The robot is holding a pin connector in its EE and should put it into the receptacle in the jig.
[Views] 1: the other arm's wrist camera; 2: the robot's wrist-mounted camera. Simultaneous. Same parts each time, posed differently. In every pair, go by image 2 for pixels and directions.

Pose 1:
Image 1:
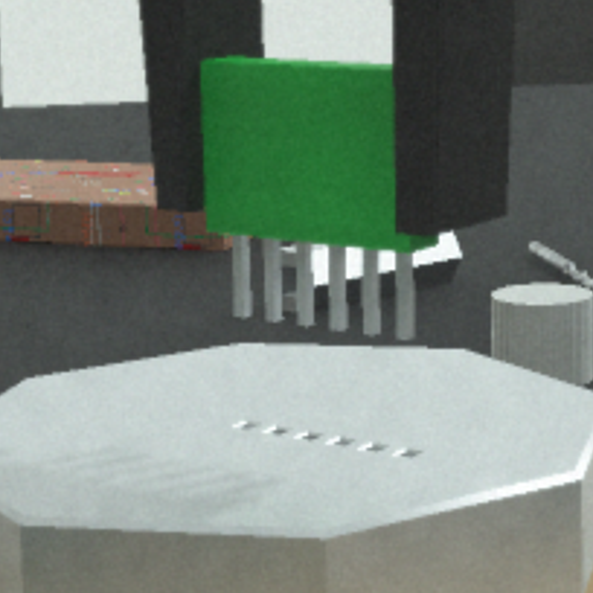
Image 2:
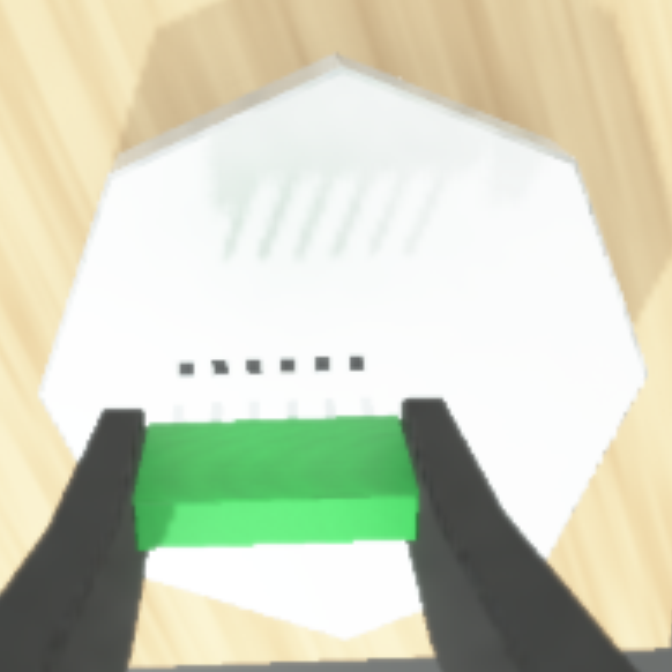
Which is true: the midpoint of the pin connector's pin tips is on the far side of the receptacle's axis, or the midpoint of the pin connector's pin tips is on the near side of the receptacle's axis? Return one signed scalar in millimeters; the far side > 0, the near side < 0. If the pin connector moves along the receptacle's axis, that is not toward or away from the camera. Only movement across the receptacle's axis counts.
0.0
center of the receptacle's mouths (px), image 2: x=271, y=366
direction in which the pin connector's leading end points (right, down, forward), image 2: [-0.02, -0.42, 0.91]
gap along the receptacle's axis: 14.4 mm

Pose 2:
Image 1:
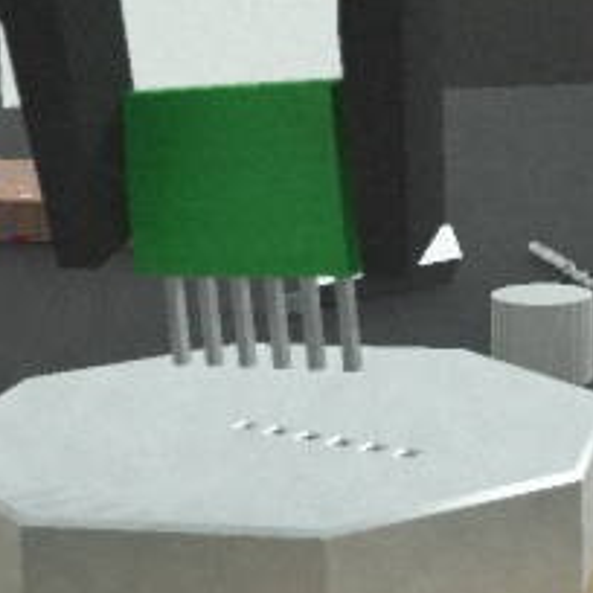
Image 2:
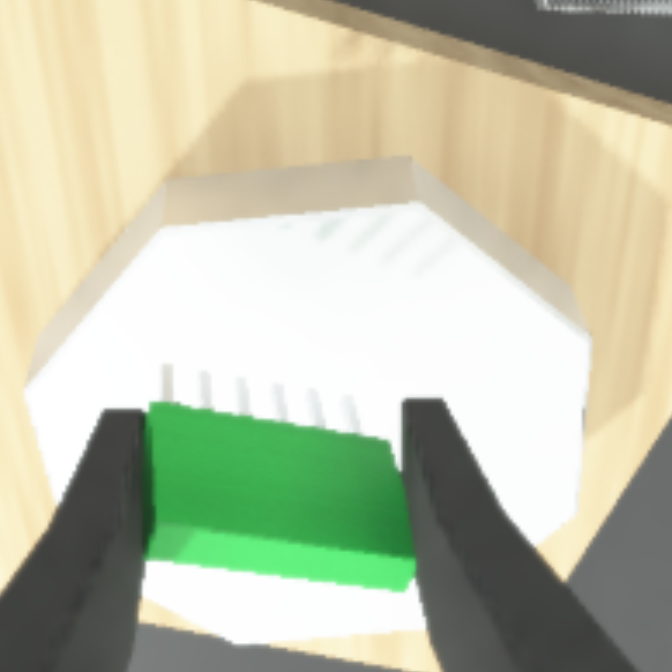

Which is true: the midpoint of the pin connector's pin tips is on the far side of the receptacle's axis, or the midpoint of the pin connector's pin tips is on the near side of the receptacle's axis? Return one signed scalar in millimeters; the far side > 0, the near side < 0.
-18.2
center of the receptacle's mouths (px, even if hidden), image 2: x=255, y=427
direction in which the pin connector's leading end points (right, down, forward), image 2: [-0.12, -0.64, 0.76]
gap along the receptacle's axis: 13.7 mm

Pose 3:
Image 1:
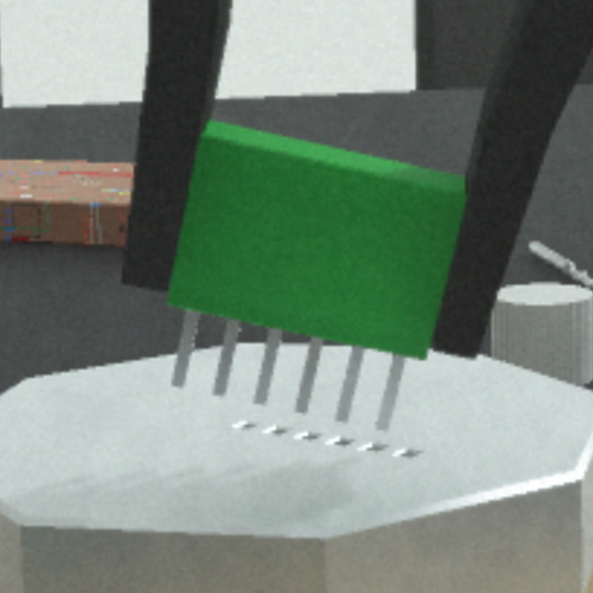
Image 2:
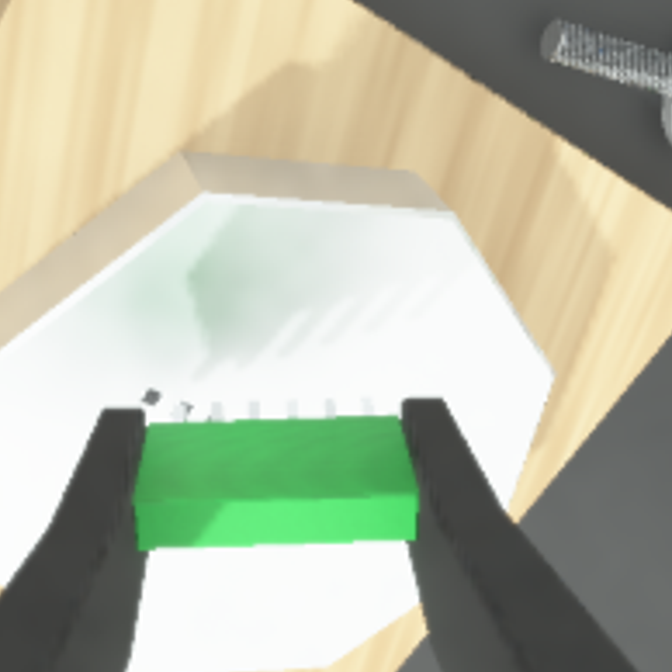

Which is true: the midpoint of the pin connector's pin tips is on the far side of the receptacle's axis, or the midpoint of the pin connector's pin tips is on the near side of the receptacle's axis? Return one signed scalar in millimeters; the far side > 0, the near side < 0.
-5.3
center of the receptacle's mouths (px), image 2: x=228, y=428
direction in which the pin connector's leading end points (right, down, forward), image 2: [-0.02, -0.42, 0.91]
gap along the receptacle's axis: 6.3 mm

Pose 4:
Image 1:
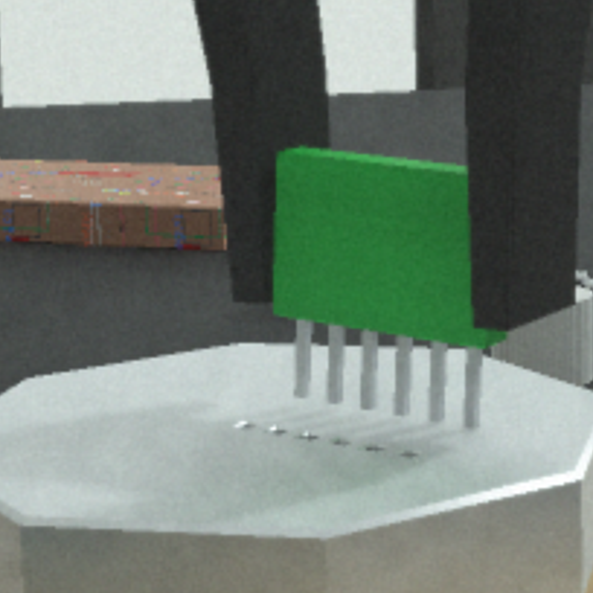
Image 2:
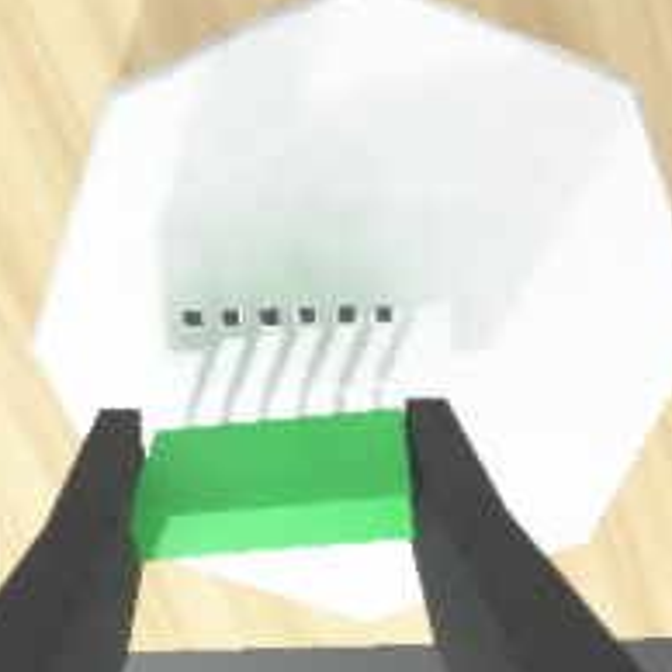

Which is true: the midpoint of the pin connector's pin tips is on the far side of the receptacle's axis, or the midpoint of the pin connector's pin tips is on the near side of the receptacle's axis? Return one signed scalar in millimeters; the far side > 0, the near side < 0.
11.7
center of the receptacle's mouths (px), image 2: x=288, y=317
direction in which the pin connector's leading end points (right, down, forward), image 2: [0.04, -0.45, 0.89]
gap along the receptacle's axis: 0.9 mm
